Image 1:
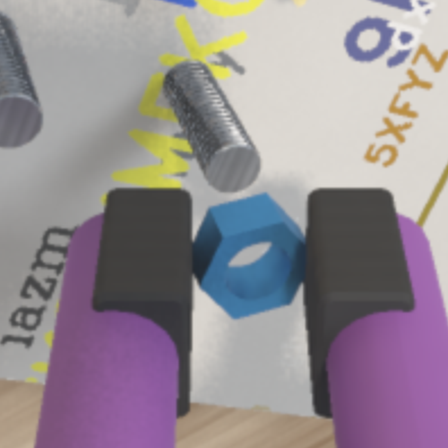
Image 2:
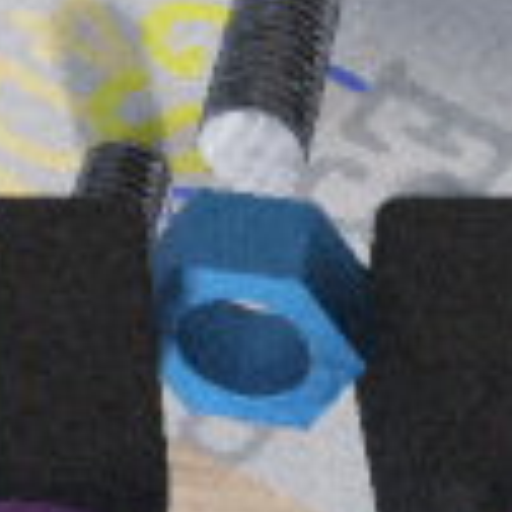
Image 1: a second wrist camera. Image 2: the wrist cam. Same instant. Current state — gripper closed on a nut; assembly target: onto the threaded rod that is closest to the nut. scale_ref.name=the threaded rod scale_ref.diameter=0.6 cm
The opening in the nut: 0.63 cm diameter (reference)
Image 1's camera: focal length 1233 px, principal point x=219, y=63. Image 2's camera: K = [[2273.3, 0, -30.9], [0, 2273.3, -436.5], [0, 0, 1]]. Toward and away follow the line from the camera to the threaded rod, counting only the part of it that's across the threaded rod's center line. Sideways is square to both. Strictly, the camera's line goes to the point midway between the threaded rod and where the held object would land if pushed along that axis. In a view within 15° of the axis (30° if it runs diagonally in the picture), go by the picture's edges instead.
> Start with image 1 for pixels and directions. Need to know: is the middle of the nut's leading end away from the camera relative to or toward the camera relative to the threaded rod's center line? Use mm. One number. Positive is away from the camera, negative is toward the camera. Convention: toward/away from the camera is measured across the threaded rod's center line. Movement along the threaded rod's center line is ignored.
1.0
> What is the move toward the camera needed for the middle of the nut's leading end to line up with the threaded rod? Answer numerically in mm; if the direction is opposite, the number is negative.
1.0
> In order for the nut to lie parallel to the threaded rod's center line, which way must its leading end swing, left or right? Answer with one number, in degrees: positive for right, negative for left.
0
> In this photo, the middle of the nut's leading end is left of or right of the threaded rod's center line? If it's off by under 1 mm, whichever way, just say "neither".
left
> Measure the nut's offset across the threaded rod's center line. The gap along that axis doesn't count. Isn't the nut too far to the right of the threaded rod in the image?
No
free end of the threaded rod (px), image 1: x=234, y=169
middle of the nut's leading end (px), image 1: x=241, y=239
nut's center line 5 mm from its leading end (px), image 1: x=257, y=271
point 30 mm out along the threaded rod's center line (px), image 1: x=342, y=372
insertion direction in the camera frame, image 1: [-0.27, -0.46, 0.85]
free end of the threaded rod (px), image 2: x=251, y=151
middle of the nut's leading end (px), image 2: x=261, y=264
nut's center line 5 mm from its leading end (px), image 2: x=242, y=347
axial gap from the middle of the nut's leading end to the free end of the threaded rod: 8.8 mm
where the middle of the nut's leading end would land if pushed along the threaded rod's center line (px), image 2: x=290, y=132
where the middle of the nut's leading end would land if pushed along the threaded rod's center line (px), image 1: x=216, y=188
